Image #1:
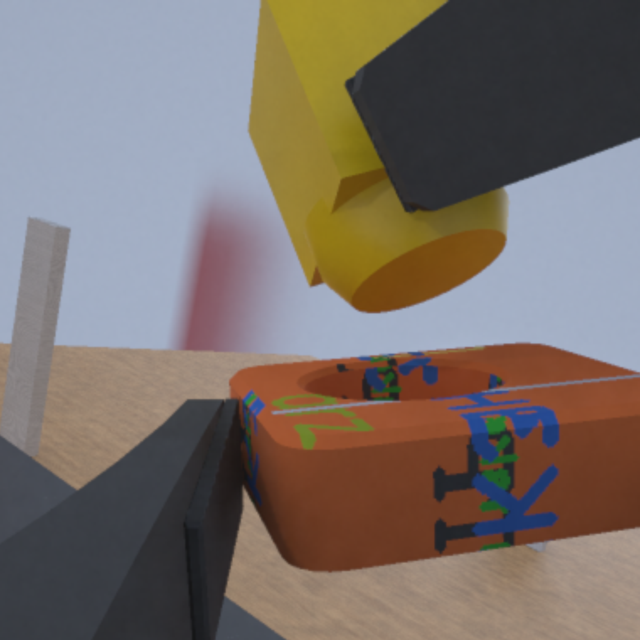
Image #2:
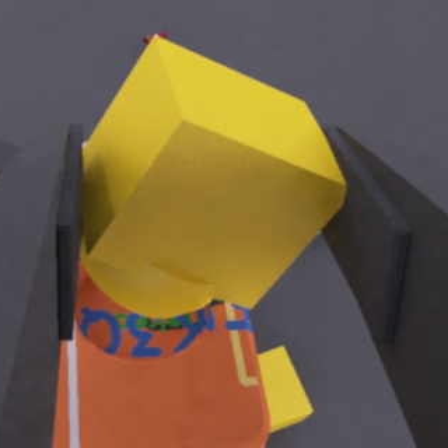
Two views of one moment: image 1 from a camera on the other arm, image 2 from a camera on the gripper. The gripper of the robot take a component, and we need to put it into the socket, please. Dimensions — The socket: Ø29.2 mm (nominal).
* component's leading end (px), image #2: (134, 266)
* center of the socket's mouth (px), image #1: (403, 377)
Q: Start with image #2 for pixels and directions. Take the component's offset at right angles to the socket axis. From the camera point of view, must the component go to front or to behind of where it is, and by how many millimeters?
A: To behind, 3.9 mm
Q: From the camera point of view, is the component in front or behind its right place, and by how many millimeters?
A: In front, 3.9 mm
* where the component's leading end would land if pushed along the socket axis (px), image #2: (132, 308)
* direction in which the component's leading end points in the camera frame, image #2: [-0.48, 0.76, 0.45]
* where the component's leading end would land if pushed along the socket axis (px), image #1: (431, 377)
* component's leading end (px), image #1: (428, 273)
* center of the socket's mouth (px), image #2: (140, 291)
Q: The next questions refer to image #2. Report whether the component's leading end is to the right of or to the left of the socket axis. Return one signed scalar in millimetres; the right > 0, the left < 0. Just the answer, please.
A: -1.3
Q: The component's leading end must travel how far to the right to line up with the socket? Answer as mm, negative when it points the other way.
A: +1.3
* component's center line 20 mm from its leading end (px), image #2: (191, 190)
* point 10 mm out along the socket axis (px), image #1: (401, 309)
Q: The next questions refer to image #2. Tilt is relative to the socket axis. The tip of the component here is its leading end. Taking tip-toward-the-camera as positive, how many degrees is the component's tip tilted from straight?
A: 17 degrees
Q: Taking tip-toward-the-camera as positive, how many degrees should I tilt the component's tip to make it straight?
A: -17 degrees
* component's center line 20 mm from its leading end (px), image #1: (377, 154)
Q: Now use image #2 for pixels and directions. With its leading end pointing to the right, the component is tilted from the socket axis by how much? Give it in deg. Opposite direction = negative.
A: -27
